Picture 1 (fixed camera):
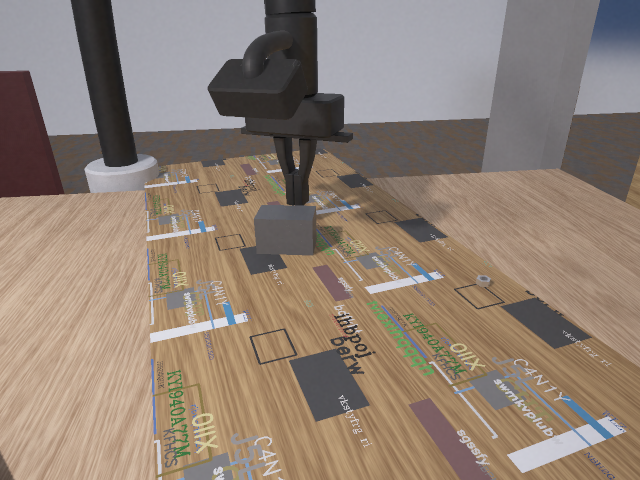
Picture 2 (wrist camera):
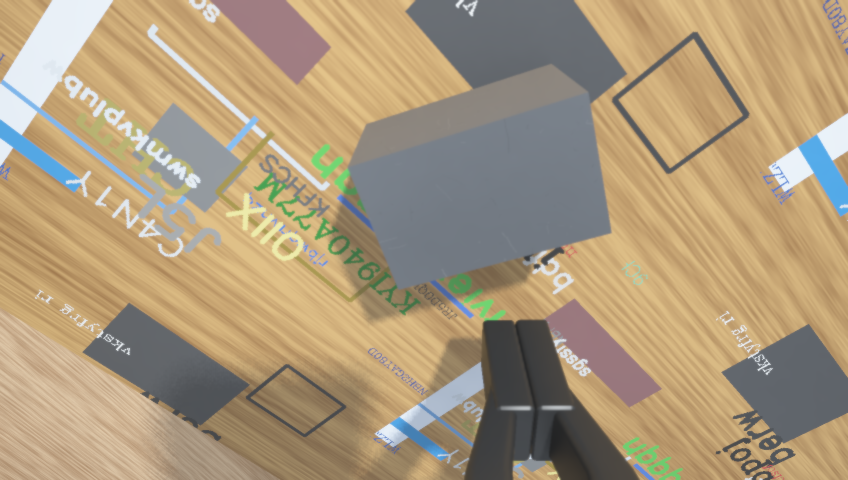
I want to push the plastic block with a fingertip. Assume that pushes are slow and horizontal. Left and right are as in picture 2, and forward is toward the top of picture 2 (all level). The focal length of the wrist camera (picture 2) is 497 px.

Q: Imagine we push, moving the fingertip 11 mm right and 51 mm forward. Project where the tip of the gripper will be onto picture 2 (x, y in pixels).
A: [576, 176]

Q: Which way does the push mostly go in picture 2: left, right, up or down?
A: up

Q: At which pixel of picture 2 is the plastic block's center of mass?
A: [477, 173]

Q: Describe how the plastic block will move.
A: It slides, and turns counterclockwise by about 35° (seen from above).

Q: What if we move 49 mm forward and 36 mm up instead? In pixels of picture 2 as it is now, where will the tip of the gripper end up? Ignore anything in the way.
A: [566, 259]
